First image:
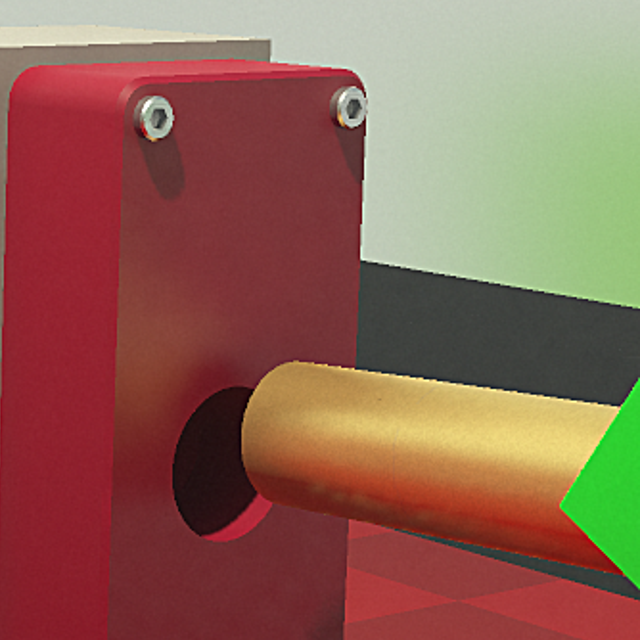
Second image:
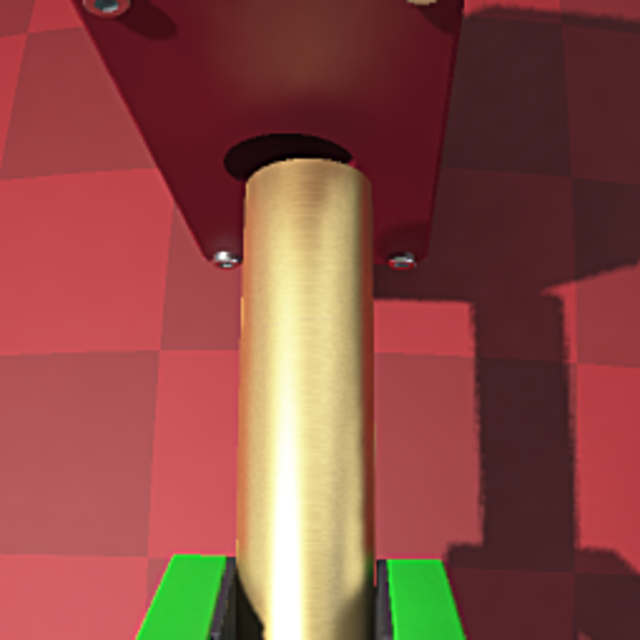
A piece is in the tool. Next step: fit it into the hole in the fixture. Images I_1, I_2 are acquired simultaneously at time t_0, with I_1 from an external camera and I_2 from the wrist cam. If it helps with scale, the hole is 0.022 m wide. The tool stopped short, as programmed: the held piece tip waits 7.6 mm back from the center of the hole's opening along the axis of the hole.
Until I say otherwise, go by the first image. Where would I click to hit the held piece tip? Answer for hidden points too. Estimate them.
(291, 433)
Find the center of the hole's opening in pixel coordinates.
(230, 464)
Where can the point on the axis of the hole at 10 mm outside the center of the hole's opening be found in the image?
(282, 478)
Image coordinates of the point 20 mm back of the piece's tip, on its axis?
(406, 453)
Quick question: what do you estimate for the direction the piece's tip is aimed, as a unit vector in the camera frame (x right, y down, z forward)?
[-0.57, -0.05, 0.82]
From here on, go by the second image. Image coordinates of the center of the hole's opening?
(289, 164)
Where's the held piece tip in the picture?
(308, 190)
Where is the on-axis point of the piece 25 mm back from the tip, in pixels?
(307, 335)
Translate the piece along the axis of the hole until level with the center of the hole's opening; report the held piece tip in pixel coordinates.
(310, 149)
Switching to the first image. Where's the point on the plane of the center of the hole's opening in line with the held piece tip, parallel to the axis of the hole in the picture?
(251, 423)
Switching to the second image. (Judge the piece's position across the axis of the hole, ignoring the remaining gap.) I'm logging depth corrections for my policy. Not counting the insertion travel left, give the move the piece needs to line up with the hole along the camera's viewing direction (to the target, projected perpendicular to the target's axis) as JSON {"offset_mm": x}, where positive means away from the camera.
{"offset_mm": 5.7}
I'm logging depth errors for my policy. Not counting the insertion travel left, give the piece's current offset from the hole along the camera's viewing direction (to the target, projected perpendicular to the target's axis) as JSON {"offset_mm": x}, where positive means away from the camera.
{"offset_mm": -5.7}
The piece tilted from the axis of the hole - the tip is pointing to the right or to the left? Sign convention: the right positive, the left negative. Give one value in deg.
-1
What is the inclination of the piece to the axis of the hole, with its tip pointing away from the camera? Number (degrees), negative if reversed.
3
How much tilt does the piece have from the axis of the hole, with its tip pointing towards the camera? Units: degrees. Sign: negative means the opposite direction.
-3
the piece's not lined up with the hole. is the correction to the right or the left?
to the left
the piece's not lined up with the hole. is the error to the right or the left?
to the right
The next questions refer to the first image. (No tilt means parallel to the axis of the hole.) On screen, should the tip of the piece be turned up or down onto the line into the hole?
up
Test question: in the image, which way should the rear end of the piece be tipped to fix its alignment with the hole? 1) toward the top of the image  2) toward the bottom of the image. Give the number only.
2
